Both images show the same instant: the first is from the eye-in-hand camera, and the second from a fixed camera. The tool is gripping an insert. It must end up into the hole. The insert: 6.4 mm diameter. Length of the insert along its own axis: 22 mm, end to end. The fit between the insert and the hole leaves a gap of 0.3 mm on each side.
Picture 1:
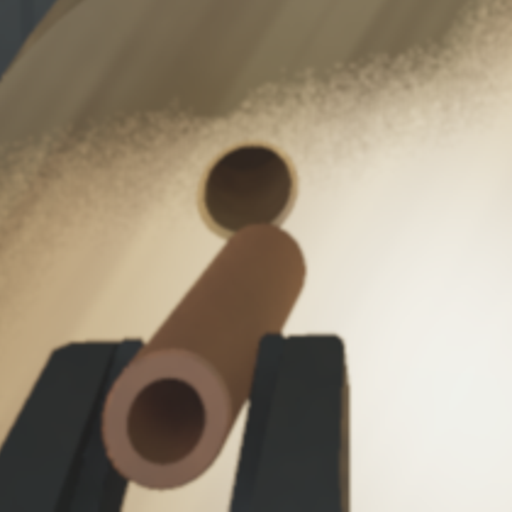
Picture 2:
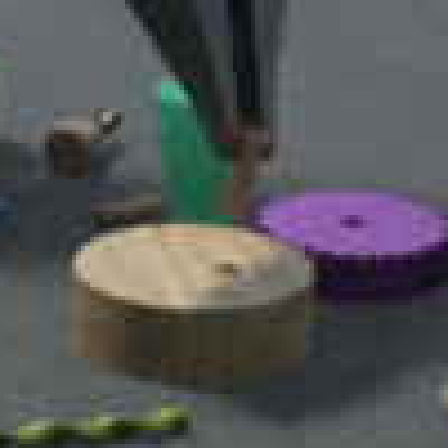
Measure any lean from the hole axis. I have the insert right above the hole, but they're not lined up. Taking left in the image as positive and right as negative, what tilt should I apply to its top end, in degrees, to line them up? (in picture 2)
14°

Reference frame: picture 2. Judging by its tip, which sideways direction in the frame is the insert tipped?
Left

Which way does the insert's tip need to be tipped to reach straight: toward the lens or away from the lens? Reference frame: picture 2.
Away from the lens, by 4°.

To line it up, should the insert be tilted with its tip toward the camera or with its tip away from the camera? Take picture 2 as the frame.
Tilt it 4° with its tip away from the camera.

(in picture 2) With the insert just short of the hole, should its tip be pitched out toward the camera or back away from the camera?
Back away from the camera
